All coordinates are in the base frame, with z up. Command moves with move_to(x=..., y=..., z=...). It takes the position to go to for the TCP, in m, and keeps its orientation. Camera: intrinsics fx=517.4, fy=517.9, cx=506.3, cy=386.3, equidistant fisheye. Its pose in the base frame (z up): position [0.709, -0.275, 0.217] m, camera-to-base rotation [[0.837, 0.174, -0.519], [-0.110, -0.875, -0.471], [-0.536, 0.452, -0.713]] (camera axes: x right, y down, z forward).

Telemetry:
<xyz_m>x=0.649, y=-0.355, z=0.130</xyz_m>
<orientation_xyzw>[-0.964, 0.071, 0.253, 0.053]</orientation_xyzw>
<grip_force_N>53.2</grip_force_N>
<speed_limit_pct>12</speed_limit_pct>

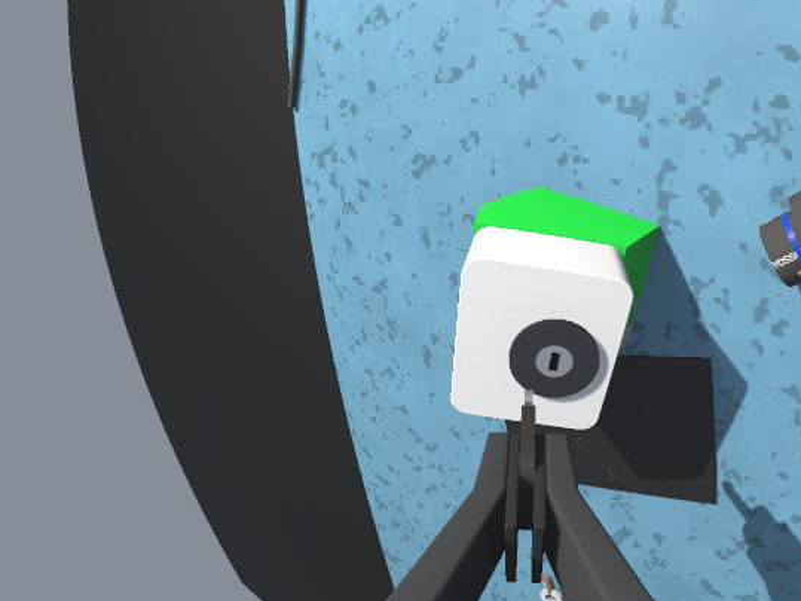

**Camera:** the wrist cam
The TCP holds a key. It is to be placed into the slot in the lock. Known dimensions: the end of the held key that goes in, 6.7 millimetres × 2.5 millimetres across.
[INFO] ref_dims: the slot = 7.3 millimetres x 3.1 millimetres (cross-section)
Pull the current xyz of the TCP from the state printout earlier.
x=0.649, y=-0.355, z=0.130

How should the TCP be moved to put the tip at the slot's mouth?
move_to(x=0.646, y=-0.356, z=0.108)

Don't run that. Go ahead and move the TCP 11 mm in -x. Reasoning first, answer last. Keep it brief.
Now at x=0.649, y=-0.355, z=0.130
Move by x=-0.011, y=0.000, z=0.000
x: 0.649 - 0.011 = 0.638
y: -0.355 + 0.000 = -0.355
z: 0.130 + 0.000 = 0.130
Answer: move_to(x=0.638, y=-0.355, z=0.130)
